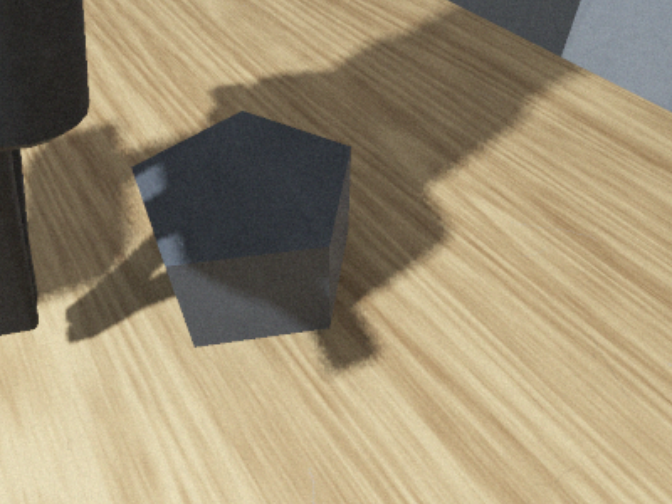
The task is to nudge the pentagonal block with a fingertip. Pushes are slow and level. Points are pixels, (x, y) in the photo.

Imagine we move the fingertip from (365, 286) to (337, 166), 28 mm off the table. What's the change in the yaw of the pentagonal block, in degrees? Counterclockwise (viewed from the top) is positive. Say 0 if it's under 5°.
15
